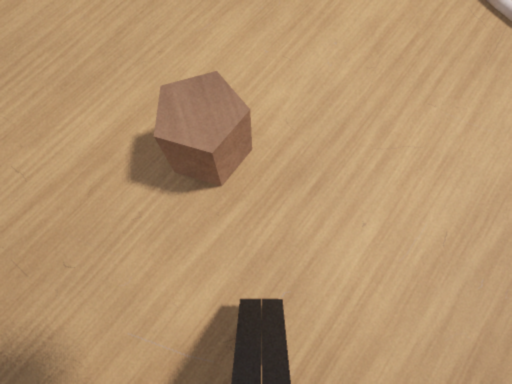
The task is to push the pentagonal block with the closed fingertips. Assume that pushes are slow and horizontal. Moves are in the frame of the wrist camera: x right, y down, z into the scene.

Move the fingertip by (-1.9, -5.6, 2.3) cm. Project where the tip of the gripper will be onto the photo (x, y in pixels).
(216, 167)

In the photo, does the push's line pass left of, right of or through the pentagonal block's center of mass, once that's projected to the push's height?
Through it

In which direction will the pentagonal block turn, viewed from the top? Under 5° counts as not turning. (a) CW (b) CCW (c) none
c
